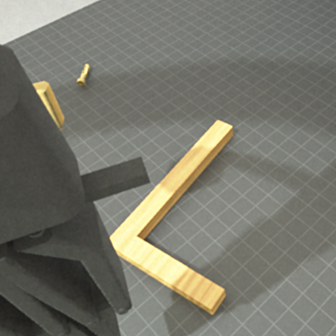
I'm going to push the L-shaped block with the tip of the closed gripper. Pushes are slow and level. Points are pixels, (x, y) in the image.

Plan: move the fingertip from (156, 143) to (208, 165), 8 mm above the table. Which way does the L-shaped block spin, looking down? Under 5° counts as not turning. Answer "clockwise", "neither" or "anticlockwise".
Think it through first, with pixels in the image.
In the image, it goes mostly right.
The center of mass is at (175, 211).
The push's line passes above the center of mass.
Pushing right, above the center of mass, turns it clockwise.
Answer: clockwise
